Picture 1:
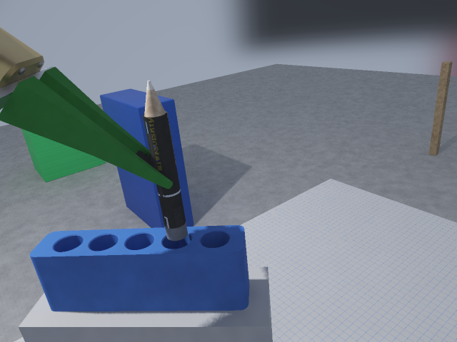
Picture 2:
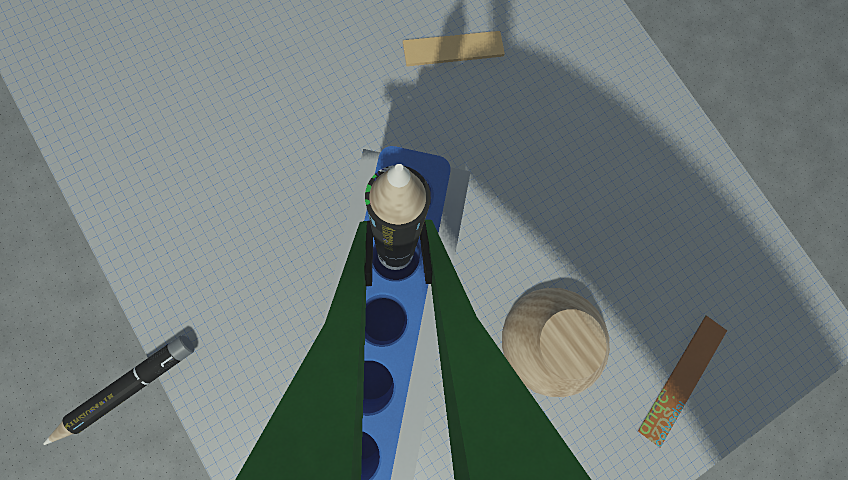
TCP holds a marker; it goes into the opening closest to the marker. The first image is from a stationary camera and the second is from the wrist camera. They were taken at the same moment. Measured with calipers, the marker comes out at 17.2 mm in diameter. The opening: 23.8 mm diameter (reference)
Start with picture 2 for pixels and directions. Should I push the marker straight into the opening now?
Yes. It's lined up and straight, so push it straight in.
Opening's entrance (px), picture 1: (176, 239)
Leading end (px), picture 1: (177, 235)
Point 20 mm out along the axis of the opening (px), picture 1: (173, 218)
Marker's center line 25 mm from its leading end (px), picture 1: (172, 209)
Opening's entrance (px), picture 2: (395, 255)
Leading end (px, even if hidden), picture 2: (395, 252)
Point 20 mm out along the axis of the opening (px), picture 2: (396, 249)
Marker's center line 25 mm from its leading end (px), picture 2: (395, 243)
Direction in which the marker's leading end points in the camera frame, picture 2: [-0.07, 0.17, 0.98]
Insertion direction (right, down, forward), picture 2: [-0.07, 0.17, 0.98]
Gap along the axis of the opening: 4 mm
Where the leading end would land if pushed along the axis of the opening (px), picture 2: (395, 253)
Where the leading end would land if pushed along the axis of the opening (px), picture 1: (178, 239)
